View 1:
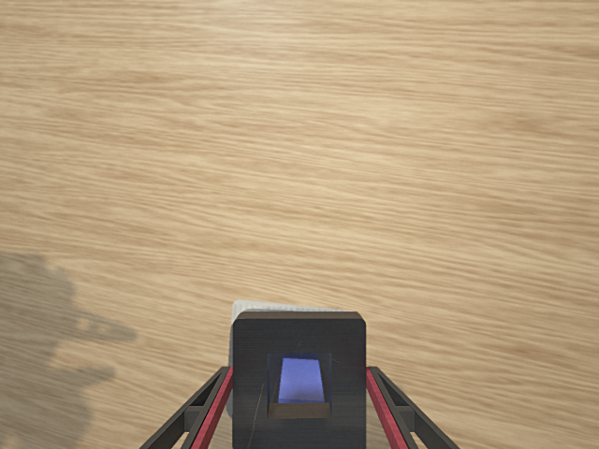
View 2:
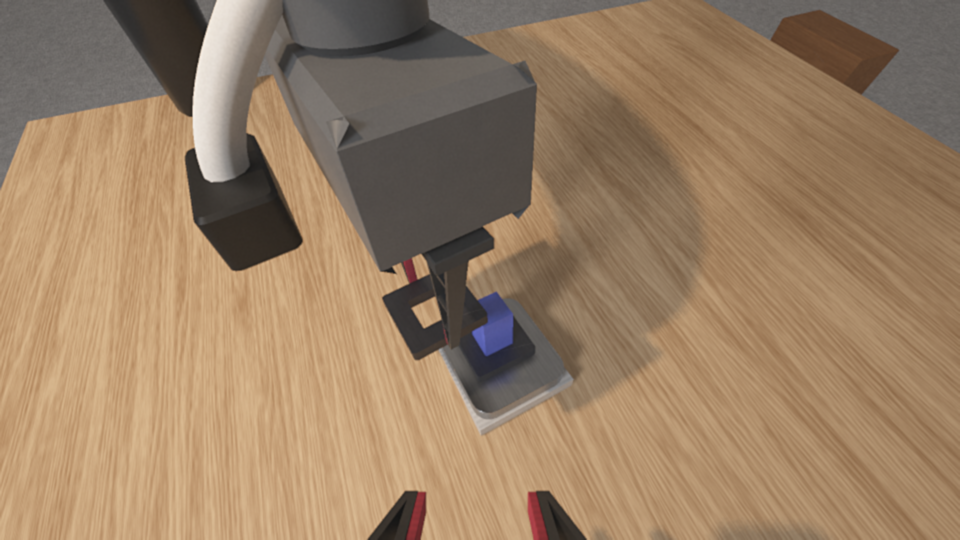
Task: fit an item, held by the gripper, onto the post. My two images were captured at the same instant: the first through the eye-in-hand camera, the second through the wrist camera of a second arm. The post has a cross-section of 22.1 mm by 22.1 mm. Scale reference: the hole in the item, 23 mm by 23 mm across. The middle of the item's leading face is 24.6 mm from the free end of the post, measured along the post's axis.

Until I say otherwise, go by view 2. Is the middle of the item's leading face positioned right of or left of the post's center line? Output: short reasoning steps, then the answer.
Leading end at (435, 313), post at (490, 308)
Gap along the axis ≈ 24.6 mm
Pushed straight on, it lands at (440, 335)
Its miss has a component of 53.1 px left
Scale that way ≈ 1.51 px/mm
Offset = 53.1 / 1.51 = 35.2 mm
Answer: left

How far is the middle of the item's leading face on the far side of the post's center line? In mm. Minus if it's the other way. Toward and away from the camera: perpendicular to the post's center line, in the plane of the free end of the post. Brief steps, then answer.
View 2: leading end at (435, 313), post at (490, 308)
View 1: leading end at (299, 373), post at (300, 422)
Let g be the gap along the axis, d the offset away from view 2's camera, and s the offset to the right in view 2
s ≈ -35.2 mm
In view 2 it looks -0.6 mm out along the axis: 0.59 g + 0.8 d + 0.09 s = -0.6
In view 1 it looks -0.1 mm across the axis (right is positive): 0.92 d - 0.39 s = -0.1
Solving: g = 24.7 mm, d = -15.0 mm
Answer: -15.0

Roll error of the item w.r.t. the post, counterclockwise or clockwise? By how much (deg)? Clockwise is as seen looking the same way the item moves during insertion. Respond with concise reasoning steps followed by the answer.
Across its leading end, its midline runs from (398, 331) to (469, 295)
Matched to the post, that would run from (398, 329) to (470, 297)
So it's rolled about 3° counterclockwise
Answer: counterclockwise, 3°
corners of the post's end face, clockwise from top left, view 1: (278, 398), (324, 401), (321, 446), (275, 444)
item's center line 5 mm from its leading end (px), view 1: (299, 380)
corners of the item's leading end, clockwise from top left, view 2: (384, 304), (451, 272), (489, 322), (415, 362)
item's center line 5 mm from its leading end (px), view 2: (433, 308)
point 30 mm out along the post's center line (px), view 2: (488, 279)
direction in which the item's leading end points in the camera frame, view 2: [0.07, 0.67, 0.74]
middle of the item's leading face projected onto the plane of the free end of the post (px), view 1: (299, 343)

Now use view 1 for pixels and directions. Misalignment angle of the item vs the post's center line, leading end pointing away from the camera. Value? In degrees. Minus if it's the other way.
0
